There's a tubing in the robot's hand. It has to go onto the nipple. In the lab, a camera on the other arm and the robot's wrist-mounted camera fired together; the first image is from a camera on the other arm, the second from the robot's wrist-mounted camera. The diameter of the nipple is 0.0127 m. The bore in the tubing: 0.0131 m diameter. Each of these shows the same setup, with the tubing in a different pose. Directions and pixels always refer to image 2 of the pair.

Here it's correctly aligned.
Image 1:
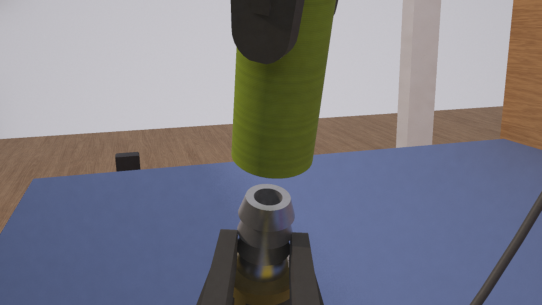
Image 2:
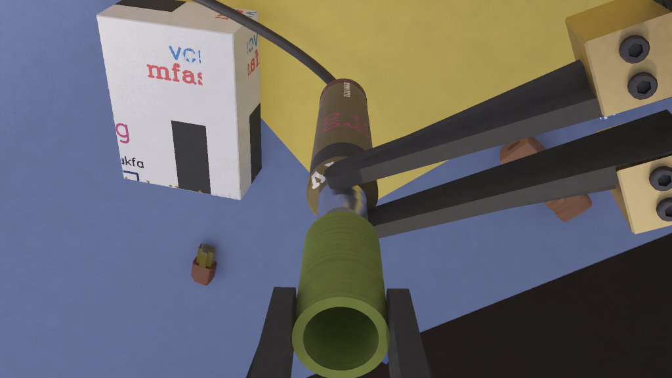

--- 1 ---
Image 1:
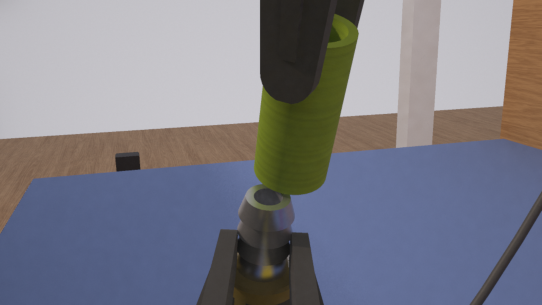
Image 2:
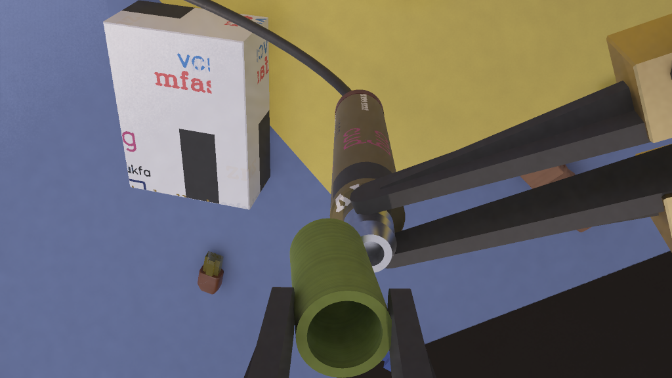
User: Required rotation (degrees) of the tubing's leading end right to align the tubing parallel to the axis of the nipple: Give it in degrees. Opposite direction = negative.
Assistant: 7
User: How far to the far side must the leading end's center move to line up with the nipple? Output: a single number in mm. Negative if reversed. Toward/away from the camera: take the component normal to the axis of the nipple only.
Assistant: 1.2
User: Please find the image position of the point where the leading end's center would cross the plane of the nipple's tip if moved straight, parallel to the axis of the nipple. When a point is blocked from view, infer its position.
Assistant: (327, 249)
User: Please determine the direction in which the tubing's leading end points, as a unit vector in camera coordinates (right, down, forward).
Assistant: [-0.10, -0.30, 0.95]
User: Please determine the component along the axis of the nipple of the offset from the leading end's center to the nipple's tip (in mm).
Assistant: 1.6 mm

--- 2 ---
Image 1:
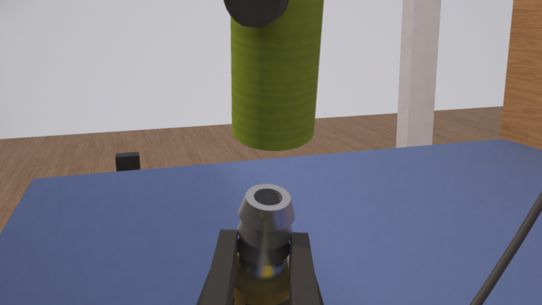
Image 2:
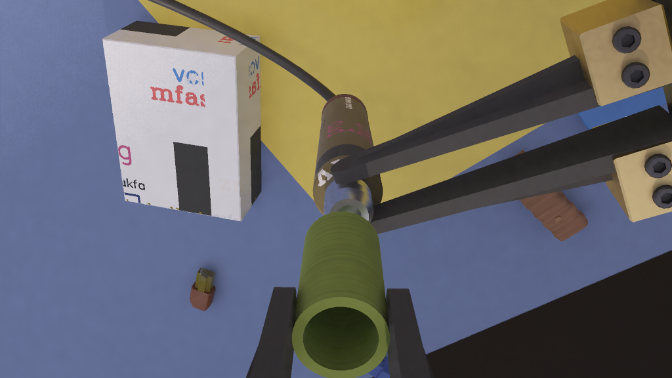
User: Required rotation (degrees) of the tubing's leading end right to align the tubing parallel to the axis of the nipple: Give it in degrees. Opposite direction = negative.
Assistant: -1
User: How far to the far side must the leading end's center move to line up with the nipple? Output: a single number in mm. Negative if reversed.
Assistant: -1.0
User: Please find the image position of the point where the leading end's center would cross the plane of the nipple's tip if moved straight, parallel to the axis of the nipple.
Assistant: (341, 221)
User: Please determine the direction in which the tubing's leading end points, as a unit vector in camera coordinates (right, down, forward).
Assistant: [0.01, -0.37, 0.93]
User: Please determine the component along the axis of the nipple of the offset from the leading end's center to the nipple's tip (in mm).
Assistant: 14.9 mm

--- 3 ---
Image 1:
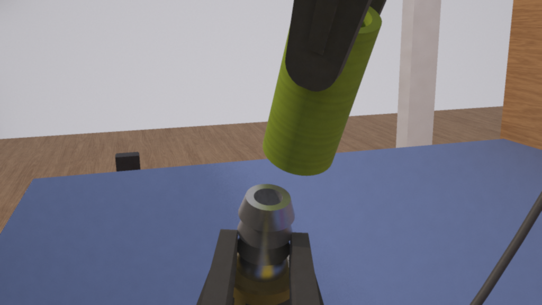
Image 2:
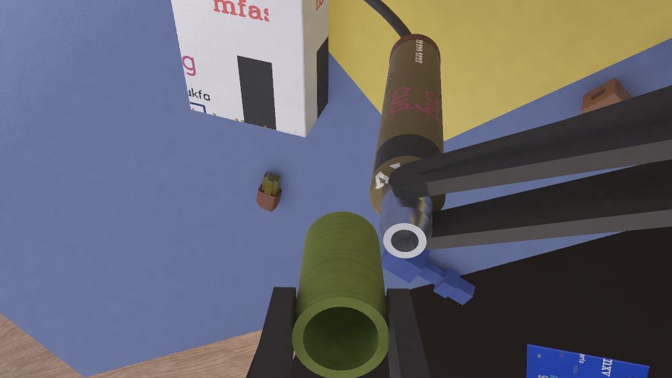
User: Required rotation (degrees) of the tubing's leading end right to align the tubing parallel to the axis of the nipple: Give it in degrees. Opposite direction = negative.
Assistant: 6
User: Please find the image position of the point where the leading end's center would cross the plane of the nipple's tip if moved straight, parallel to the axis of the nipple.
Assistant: (344, 233)
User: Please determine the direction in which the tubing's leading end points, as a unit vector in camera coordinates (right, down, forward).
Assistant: [0.01, -0.37, 0.93]
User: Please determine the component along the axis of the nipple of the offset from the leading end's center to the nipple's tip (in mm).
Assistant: 4.6 mm
